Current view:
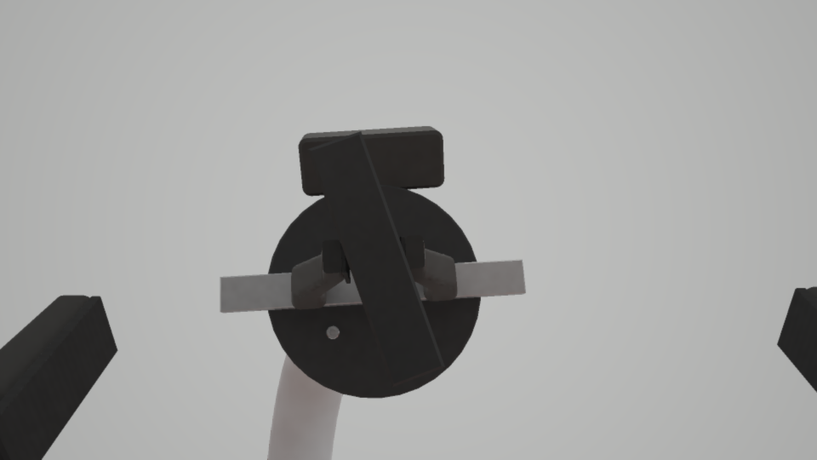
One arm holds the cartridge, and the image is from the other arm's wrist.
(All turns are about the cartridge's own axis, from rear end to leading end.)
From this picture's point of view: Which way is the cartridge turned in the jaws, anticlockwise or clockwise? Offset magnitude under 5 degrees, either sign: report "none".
Anticlockwise
